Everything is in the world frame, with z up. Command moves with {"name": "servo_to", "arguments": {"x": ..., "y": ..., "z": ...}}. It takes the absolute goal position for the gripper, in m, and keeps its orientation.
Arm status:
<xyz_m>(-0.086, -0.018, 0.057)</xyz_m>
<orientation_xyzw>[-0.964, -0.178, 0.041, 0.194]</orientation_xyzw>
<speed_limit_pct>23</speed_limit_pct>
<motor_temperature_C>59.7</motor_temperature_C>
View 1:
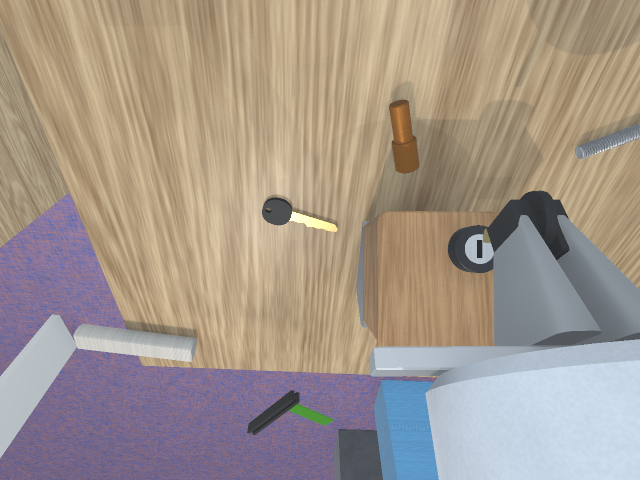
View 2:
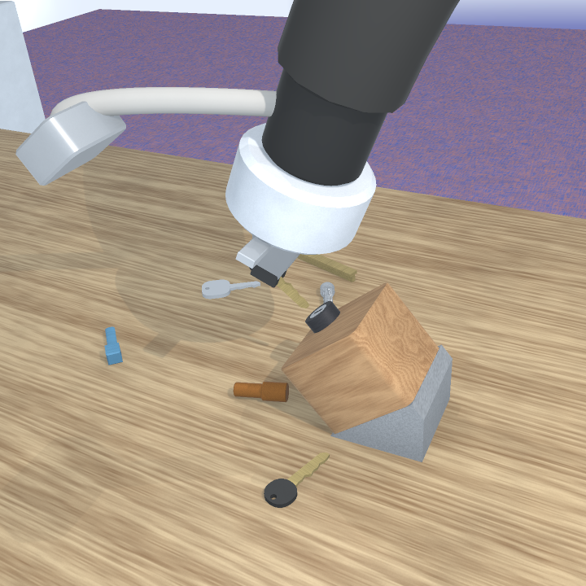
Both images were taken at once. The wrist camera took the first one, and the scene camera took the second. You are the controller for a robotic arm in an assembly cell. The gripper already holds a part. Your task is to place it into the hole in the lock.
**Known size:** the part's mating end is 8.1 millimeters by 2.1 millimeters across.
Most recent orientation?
[-0.964, -0.178, 0.041, 0.194]
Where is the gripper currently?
(-0.086, -0.018, 0.057)
